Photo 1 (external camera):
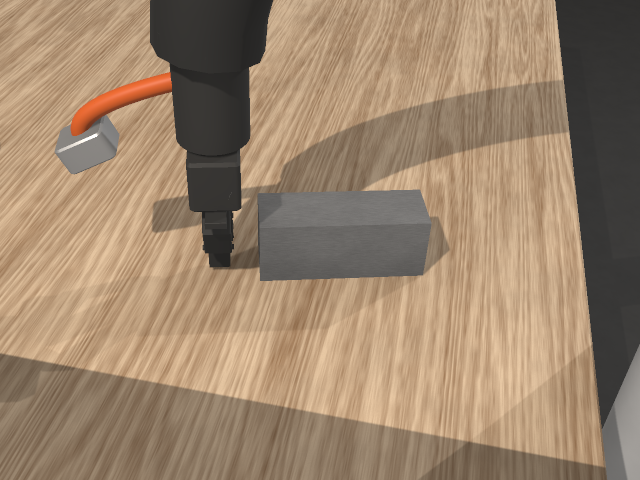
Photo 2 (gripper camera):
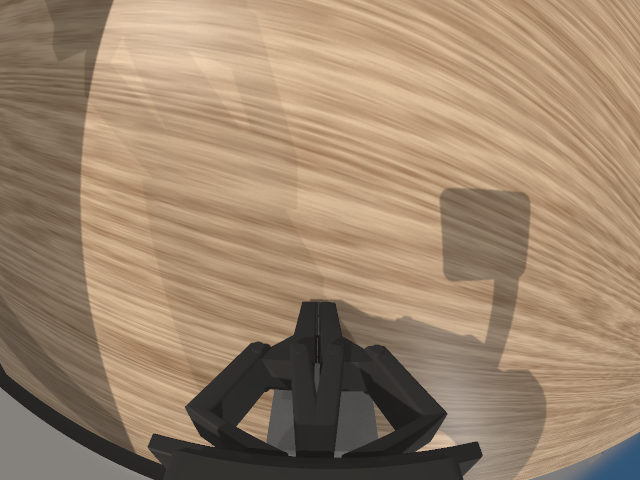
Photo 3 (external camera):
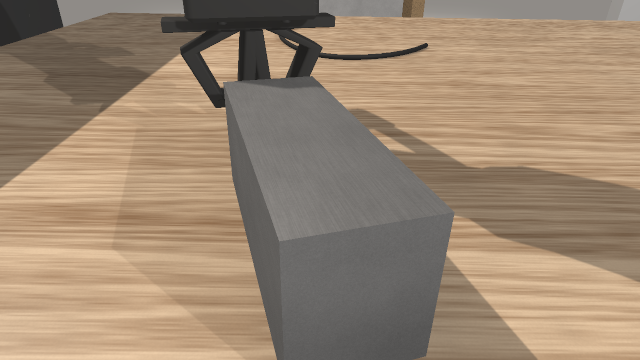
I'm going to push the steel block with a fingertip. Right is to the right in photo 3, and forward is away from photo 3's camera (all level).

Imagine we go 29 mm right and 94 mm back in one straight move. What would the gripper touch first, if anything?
The steel block
